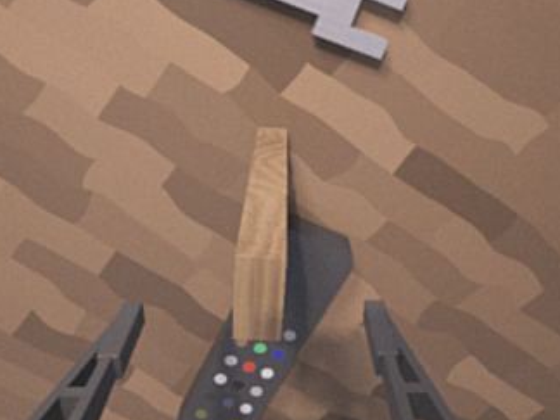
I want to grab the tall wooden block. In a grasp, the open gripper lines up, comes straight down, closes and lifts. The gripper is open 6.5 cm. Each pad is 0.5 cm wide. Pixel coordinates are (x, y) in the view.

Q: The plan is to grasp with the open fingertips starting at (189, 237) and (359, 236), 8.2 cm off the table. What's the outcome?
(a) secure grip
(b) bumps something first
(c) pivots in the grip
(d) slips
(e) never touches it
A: a
